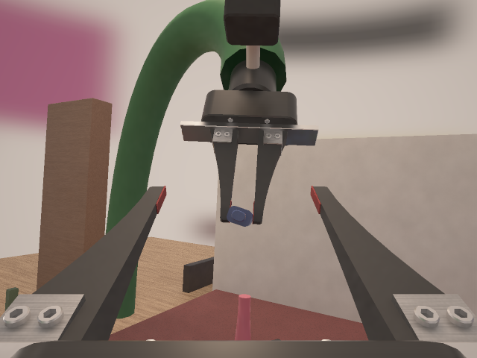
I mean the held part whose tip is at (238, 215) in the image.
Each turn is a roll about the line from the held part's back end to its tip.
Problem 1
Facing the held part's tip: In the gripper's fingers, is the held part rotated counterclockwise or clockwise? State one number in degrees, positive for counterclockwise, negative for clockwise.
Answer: -15
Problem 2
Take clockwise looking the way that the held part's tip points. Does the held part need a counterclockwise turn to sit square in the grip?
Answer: no
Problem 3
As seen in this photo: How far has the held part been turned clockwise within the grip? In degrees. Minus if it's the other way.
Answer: 15
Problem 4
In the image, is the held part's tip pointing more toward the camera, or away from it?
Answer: toward
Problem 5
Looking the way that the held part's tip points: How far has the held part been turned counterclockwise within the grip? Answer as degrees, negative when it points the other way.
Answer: 15
